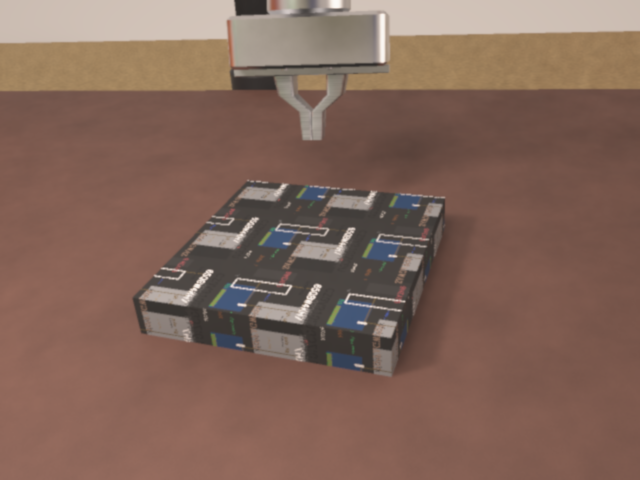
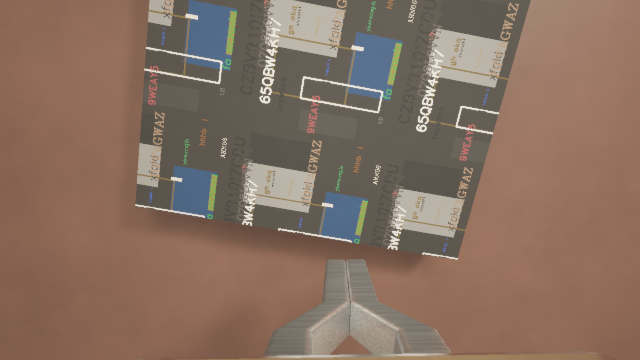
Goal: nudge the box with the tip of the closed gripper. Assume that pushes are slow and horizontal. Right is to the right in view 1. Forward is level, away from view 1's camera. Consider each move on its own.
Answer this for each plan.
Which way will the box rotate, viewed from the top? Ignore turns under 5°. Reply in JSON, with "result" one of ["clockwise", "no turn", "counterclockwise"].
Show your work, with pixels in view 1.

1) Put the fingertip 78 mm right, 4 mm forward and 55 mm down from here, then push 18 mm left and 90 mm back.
Center of mass: (305, 259)
Path: (409, 192) to (398, 246)
Looking along the push, its line passes 66 mm left of the center of mass.
Pushing on the left turns it clockwise.
Answer: {"result": "clockwise"}

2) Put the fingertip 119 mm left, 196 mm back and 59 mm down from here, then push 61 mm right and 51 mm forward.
Center of mass: (305, 259)
Path: (120, 360) to (231, 306)
Looking along the push, its line passes 10 mm right of the center of mass.
The fingertip meets that side 32° from head-on, so it slides along it, and the force ends up near the center of mass.
Answer: {"result": "no turn"}
